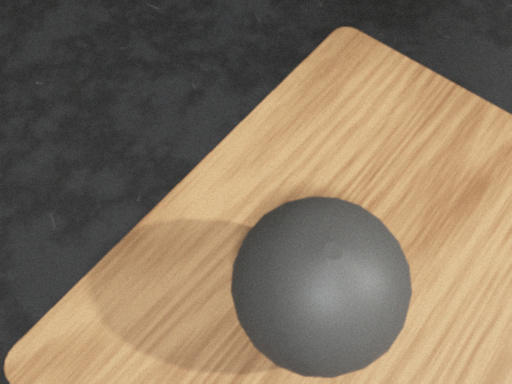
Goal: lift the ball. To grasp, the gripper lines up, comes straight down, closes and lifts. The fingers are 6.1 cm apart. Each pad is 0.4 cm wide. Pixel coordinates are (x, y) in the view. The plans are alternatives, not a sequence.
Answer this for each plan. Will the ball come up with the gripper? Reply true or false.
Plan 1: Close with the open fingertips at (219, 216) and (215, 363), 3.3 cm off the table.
false
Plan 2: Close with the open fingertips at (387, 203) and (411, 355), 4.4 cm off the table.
false
